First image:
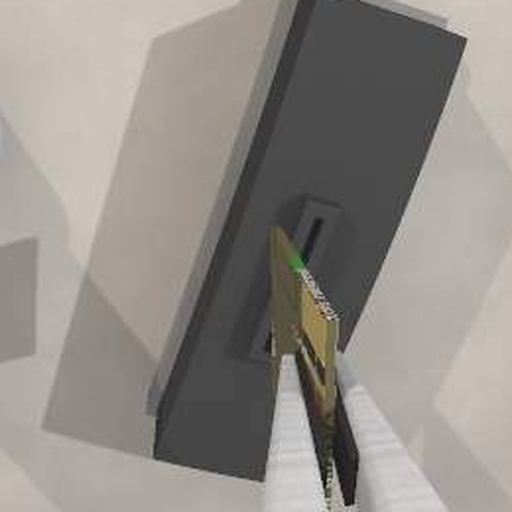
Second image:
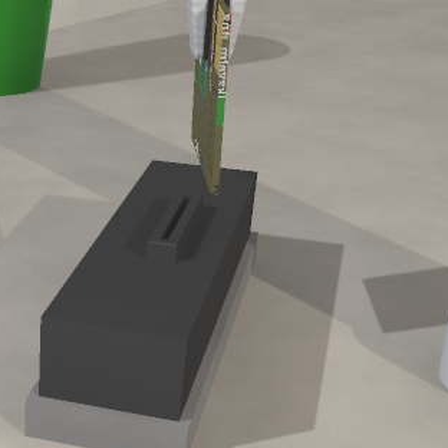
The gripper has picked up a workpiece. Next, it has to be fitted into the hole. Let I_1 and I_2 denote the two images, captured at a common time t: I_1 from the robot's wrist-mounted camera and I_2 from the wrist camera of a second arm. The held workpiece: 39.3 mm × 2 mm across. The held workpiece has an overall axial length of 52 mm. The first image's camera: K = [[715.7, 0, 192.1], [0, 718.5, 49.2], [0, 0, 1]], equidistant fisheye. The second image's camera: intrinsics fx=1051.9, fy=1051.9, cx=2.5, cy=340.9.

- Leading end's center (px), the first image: (276, 309)
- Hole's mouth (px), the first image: (292, 288)
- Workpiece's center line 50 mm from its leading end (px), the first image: (325, 424)
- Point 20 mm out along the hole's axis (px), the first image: (303, 330)
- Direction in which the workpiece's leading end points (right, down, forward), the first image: [-0.05, -0.03, 1.00]
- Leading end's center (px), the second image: (203, 165)
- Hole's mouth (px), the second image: (176, 216)
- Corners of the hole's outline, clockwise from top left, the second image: (184, 195), (192, 196), (168, 239), (160, 238)
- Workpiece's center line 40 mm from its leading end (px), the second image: (212, 34)
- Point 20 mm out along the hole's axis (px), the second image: (182, 154)
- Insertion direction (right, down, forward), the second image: [-0.01, 0.88, 0.47]
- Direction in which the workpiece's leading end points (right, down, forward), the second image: [0.05, 0.81, 0.58]
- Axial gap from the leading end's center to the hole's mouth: 18.2 mm
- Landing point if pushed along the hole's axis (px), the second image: (198, 222)
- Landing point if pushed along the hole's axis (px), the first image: (268, 273)
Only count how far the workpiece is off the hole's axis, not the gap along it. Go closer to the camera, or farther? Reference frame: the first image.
Farther.
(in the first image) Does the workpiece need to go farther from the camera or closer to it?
Farther from the camera, by 5.9 mm.
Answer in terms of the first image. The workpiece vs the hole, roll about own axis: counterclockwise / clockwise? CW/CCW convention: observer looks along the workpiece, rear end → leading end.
Counterclockwise
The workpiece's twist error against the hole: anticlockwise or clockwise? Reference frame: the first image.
The twist error is anticlockwise.
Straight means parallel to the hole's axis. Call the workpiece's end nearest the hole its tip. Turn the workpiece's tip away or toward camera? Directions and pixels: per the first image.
toward
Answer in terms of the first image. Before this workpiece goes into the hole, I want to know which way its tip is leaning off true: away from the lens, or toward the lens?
Away from the lens
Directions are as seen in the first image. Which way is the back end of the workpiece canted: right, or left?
It's canted right.
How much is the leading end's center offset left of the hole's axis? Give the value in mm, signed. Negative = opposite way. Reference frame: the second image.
-6.7
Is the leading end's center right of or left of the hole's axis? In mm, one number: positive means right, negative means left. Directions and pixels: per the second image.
6.7
